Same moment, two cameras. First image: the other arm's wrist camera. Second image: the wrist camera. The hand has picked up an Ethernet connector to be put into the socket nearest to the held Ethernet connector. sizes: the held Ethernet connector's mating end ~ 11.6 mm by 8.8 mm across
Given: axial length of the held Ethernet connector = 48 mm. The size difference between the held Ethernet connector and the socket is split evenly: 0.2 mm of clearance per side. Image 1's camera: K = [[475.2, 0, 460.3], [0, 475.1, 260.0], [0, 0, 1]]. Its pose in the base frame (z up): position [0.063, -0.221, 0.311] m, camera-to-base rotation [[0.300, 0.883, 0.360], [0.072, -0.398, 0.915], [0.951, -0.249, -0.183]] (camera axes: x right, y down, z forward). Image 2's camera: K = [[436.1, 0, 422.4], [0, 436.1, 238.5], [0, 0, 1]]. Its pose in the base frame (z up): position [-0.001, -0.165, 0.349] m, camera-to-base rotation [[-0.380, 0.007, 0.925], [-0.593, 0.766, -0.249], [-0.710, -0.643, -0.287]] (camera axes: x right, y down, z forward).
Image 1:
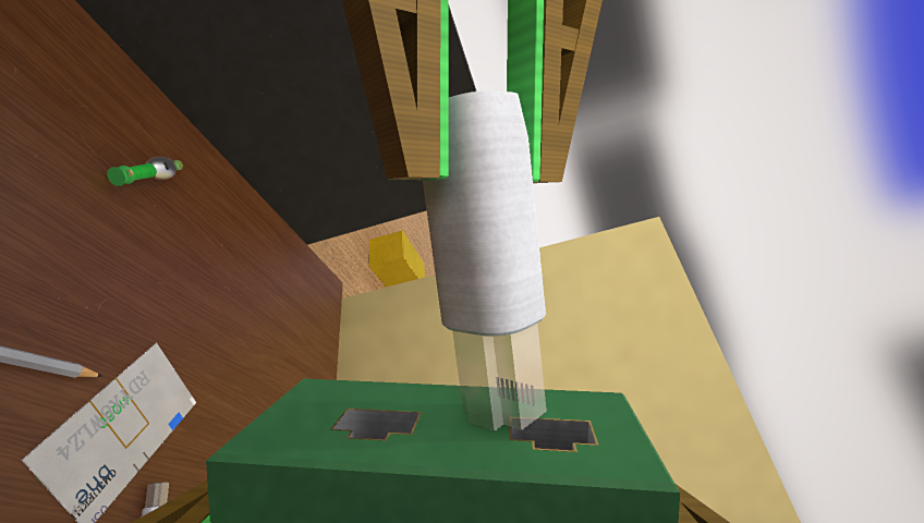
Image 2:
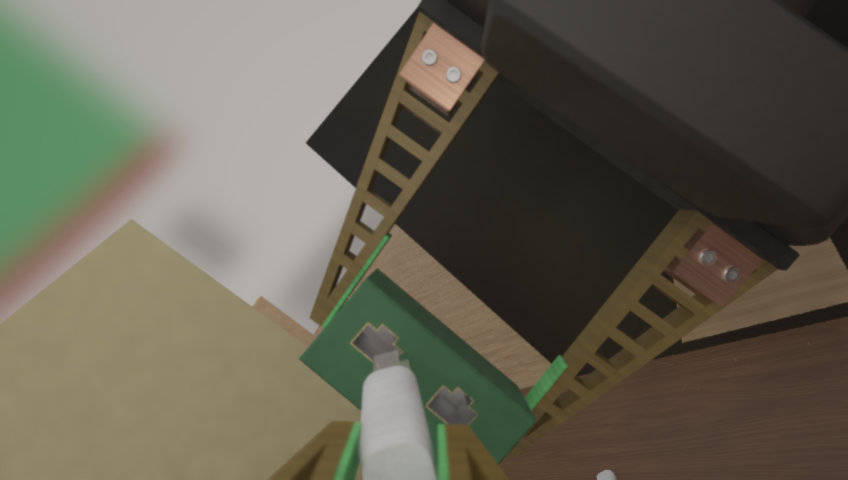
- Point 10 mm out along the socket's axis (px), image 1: [553, 366]
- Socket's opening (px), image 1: [551, 430]
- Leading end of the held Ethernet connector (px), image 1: [504, 412]
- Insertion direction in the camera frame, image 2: [0.01, -0.04, 1.00]
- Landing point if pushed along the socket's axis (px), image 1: [503, 420]
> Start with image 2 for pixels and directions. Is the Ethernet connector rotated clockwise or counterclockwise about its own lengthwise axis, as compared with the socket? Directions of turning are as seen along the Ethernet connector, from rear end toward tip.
Clockwise
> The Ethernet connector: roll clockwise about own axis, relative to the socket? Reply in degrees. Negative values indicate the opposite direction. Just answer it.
37
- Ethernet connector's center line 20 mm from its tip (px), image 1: [489, 289]
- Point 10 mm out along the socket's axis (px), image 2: [371, 358]
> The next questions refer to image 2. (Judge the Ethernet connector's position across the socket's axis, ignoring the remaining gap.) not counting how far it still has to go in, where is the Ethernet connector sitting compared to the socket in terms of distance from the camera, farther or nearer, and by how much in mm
farther, 5 mm
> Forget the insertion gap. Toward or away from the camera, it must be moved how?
Toward the camera
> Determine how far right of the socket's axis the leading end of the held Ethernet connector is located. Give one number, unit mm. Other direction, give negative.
6
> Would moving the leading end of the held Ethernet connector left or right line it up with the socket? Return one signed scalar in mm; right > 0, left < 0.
-6
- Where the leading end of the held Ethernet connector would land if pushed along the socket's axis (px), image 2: [390, 371]
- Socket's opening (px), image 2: [376, 347]
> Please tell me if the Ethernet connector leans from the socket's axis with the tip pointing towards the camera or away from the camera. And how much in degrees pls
0°
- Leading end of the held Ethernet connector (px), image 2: [390, 372]
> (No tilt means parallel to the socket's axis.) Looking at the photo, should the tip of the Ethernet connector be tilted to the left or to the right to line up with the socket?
To the right.
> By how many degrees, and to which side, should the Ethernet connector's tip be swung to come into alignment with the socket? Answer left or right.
7 degrees, right
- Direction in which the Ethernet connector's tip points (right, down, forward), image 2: [-0.11, -0.08, 0.99]
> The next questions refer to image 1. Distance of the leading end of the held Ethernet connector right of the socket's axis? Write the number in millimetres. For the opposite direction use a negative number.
-7
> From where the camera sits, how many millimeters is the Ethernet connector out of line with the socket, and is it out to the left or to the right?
7 mm, to the left
